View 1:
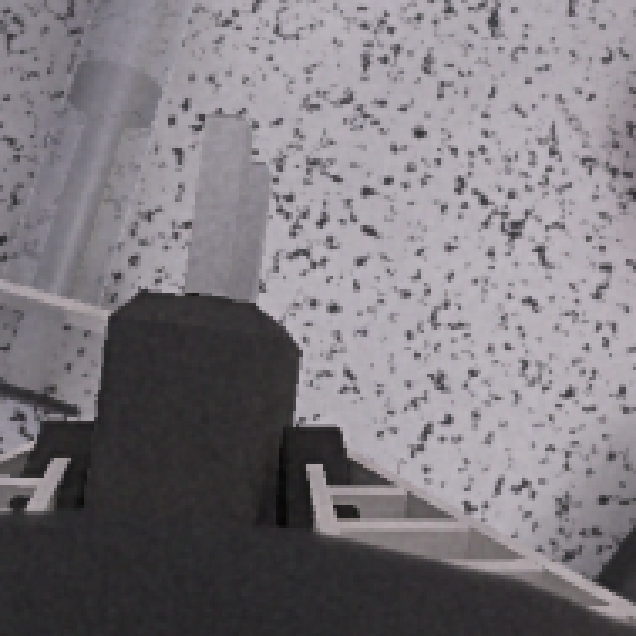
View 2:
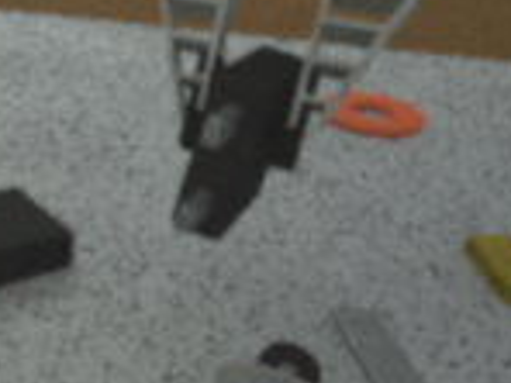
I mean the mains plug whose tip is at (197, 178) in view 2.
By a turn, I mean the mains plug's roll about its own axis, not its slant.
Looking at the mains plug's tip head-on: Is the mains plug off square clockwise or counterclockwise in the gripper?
clockwise
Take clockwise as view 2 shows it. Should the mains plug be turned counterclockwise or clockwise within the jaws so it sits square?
counterclockwise
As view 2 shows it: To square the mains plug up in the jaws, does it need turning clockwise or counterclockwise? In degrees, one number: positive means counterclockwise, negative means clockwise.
7
